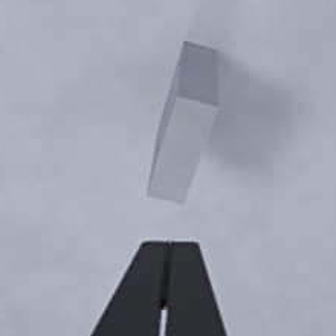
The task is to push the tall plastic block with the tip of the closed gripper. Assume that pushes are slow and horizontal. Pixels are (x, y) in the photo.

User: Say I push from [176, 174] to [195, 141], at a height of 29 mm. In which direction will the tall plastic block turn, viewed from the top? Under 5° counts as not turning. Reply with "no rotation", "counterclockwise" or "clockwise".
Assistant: counterclockwise

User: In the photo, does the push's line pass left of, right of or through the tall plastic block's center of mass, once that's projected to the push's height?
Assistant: Right of it

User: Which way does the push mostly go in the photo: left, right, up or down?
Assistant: up
